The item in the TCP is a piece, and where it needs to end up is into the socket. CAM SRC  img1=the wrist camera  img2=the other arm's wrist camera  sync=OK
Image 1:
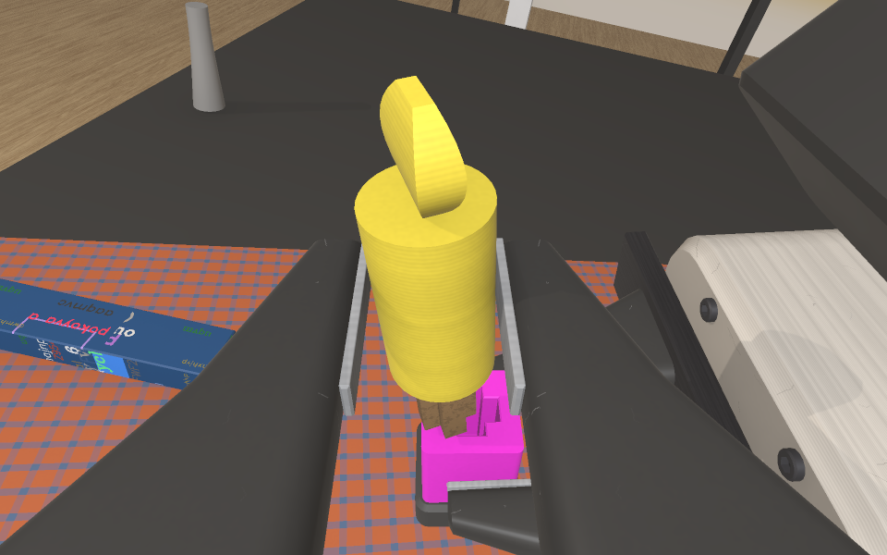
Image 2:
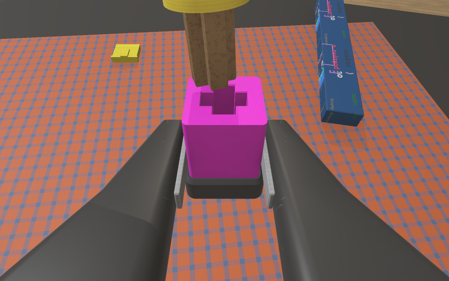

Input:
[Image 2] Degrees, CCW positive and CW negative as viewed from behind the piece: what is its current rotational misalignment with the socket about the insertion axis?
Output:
17°

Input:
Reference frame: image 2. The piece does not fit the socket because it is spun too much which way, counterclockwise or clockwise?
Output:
counterclockwise

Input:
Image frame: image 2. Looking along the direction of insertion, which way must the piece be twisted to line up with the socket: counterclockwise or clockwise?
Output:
clockwise

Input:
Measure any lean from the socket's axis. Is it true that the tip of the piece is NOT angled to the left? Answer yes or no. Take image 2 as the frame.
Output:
yes

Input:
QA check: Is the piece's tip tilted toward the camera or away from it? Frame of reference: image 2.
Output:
The tip is tilted 4° toward the camera.

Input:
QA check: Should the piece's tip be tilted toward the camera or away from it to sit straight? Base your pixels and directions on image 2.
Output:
The tip should be tilted 4° away from the camera.

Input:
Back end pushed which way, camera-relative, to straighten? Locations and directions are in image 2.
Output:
Toward the camera.

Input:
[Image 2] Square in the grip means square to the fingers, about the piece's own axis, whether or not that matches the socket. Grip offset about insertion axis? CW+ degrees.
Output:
-17°

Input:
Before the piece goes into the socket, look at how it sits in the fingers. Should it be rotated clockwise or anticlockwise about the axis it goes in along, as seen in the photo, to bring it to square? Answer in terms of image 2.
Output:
It should be rotated clockwise.

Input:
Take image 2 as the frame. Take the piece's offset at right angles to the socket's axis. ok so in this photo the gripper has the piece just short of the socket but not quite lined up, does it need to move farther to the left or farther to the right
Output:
farther to the right

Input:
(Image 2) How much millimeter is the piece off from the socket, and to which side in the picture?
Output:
2 mm to the left

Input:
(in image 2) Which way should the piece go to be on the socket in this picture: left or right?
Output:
right

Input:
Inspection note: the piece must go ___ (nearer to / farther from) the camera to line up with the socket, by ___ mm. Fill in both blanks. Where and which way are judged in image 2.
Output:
Nearer to, 5 mm

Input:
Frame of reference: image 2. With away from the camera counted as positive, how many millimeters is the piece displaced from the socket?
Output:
5 mm
